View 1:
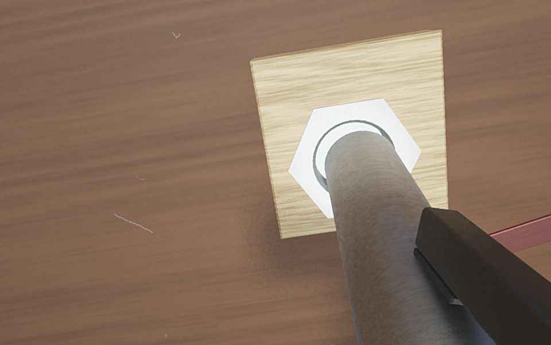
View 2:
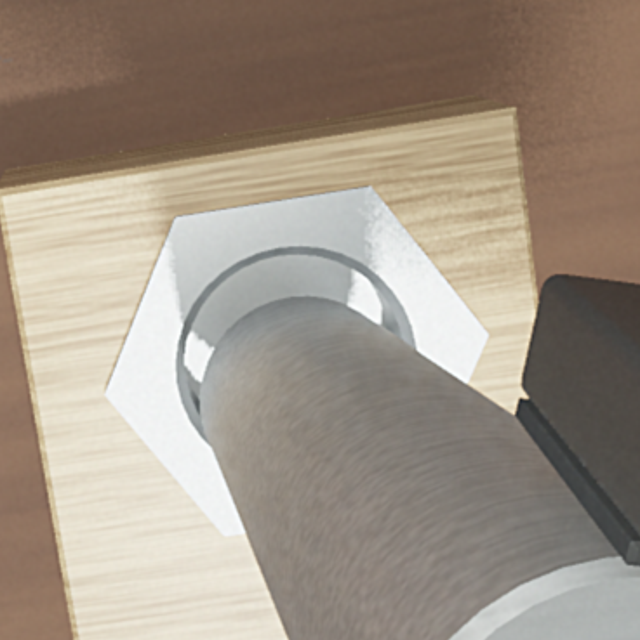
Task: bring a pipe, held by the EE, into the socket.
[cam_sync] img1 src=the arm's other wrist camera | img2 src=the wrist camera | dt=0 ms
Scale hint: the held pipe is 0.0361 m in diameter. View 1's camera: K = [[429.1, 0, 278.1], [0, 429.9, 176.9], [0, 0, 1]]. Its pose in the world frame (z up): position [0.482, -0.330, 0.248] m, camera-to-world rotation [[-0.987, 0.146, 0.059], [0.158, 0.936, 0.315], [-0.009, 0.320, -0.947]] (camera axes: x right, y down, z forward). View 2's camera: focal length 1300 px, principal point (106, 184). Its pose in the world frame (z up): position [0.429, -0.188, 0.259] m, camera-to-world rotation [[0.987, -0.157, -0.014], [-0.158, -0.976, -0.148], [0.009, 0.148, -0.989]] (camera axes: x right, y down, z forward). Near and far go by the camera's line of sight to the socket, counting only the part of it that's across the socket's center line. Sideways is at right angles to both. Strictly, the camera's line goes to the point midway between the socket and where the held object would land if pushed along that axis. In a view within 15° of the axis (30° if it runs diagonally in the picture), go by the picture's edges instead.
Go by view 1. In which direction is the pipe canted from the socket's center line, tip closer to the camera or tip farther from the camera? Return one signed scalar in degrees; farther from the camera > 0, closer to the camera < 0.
-5
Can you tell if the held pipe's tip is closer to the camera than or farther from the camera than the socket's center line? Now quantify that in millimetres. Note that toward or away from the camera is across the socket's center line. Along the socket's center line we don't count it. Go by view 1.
Closer, 1 mm
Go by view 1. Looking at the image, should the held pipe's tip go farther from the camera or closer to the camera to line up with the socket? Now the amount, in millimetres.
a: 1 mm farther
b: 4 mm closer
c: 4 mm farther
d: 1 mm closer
a
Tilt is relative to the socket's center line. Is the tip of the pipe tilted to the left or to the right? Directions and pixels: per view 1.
The tip is tilted to the right.
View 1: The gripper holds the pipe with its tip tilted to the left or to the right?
The tip is tilted to the right.
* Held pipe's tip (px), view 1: (360, 165)
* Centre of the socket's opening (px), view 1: (354, 161)
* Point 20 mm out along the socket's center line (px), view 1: (360, 172)
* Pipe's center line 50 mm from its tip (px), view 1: (380, 214)
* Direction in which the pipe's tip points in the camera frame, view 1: [0.02, -0.42, 0.91]
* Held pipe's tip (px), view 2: (304, 399)
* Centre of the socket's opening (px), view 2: (296, 365)
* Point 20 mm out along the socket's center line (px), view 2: (314, 399)
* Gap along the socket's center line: 14 mm
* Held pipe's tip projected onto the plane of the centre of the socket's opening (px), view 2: (291, 376)
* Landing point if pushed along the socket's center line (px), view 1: (355, 157)
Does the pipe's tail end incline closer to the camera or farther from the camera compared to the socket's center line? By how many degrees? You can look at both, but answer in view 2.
Closer, 5°
